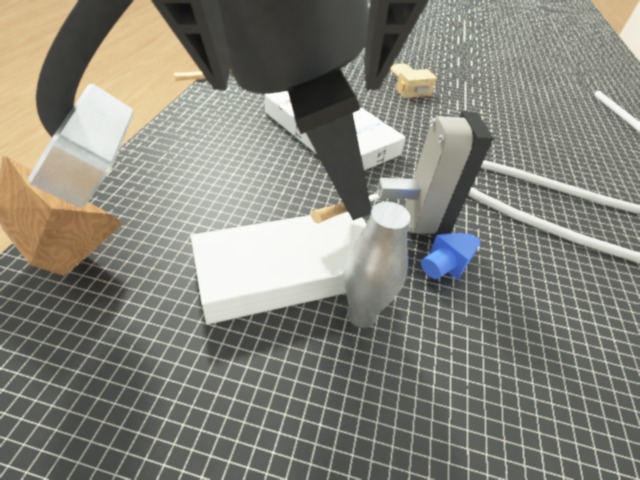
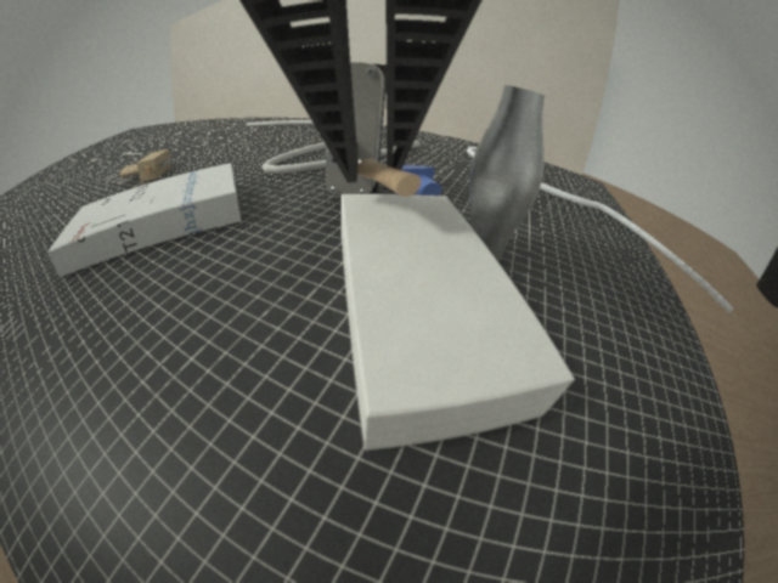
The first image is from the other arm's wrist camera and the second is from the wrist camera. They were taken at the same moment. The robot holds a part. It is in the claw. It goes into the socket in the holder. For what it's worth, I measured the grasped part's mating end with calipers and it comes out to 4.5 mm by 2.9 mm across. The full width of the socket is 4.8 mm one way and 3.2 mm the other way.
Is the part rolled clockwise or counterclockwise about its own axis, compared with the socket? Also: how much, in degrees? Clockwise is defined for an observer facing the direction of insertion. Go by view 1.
Can't tell exactly from this view: probably between 0° and 33° counterclockwise. A closer look or another angle would help.
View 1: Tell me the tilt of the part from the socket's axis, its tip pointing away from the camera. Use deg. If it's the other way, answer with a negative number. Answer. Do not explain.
+31
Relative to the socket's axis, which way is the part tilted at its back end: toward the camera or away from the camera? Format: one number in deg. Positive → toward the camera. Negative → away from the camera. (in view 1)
+31
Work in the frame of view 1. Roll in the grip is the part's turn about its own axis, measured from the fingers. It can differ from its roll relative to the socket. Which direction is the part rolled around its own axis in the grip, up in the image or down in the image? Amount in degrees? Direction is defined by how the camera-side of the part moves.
Hard to tell from this view: somewhere between 33° up and 1° down. A closer look or another angle would help.
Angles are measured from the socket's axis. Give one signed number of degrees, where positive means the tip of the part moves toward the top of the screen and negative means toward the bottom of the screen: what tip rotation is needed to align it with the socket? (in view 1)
-15
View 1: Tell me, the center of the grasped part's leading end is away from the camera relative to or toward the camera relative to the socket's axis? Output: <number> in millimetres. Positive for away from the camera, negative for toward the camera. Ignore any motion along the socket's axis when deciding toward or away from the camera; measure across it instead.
-8.1
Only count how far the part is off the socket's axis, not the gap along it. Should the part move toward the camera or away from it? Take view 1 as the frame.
away
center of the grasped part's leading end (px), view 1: (376, 196)
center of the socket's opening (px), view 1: (379, 188)
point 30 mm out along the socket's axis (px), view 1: (335, 186)
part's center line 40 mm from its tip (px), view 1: (329, 212)
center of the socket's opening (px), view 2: (336, 160)
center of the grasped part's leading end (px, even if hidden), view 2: (354, 162)
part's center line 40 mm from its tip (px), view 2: (394, 179)
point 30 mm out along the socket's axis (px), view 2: (317, 179)
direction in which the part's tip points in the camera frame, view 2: [-0.47, -0.51, 0.72]
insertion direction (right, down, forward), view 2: [0.11, -0.63, 0.77]
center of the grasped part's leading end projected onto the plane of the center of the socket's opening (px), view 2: (355, 160)
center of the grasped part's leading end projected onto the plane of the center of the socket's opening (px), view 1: (382, 196)
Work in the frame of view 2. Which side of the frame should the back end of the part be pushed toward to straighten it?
Left
